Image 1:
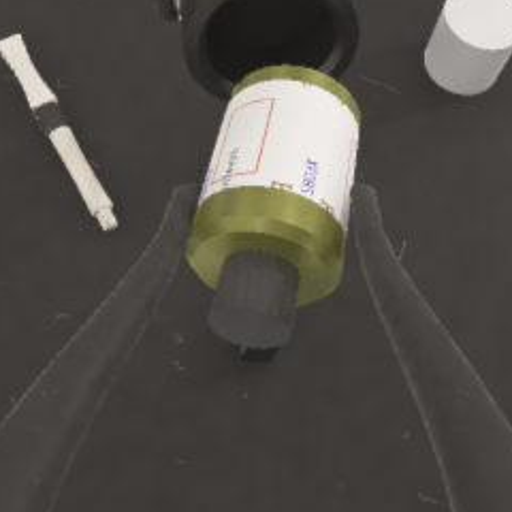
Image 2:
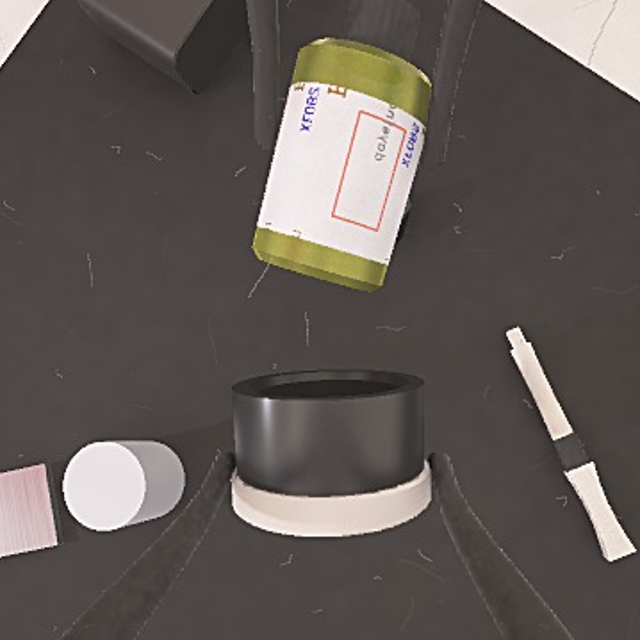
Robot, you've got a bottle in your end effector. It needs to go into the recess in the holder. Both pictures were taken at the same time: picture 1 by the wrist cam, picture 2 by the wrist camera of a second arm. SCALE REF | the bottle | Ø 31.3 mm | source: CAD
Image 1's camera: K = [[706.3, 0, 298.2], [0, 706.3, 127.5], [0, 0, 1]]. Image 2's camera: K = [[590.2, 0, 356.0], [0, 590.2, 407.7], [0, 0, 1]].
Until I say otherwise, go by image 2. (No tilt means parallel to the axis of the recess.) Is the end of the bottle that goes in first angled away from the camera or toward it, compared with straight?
away
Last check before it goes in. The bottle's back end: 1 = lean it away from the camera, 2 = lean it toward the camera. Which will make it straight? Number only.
1
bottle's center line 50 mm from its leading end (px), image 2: (376, 47)
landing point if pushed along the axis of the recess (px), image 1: (279, 40)
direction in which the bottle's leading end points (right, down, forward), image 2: [-0.28, 0.93, 0.23]
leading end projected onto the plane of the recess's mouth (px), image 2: (319, 383)
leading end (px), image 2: (315, 275)
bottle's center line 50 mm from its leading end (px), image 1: (257, 291)
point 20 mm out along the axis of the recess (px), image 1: (284, 97)
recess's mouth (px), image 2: (328, 382)
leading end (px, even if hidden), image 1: (295, 109)
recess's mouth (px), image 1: (272, 45)
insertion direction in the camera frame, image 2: [0.02, 0.98, 0.20]
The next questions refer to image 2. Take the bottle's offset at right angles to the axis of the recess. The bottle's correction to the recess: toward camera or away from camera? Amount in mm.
Away from camera, 1.2 mm.
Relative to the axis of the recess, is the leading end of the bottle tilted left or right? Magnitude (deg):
left, 17°
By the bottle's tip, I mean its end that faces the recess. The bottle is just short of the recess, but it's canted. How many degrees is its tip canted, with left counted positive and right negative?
+17°
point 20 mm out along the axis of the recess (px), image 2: (325, 300)
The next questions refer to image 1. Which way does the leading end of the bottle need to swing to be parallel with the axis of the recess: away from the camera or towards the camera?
towards
